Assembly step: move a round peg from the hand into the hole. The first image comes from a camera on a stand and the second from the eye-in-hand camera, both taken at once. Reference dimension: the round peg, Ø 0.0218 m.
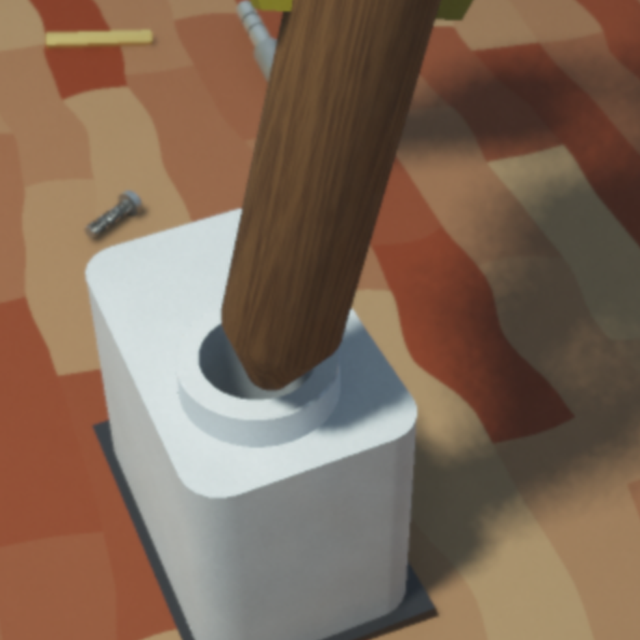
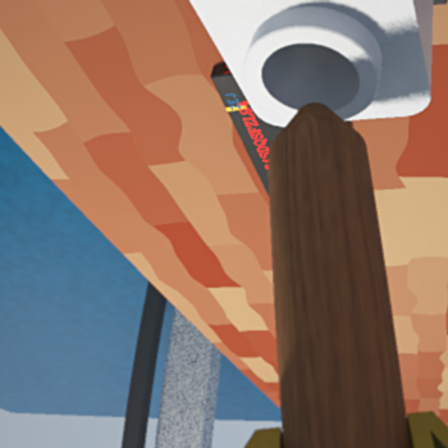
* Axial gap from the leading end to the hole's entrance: 3.0 mm
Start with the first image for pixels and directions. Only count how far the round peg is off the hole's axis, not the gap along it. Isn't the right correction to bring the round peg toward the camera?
No
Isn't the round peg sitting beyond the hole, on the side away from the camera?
No
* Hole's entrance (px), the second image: (309, 79)
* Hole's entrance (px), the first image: (257, 355)
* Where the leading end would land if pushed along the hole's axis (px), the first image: (268, 387)
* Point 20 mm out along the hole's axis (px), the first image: (253, 276)
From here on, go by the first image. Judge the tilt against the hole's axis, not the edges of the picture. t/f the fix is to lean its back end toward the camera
true
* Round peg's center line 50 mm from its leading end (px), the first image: (324, 149)
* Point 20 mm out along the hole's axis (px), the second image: (295, 144)
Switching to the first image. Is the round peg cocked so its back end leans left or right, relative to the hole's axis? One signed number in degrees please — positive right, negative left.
12
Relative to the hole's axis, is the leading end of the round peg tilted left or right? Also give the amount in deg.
Left, 12°
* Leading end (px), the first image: (268, 375)
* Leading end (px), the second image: (313, 113)
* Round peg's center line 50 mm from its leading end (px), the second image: (332, 304)
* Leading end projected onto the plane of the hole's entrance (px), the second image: (315, 105)
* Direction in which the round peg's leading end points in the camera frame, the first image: [-0.15, 0.78, 0.61]
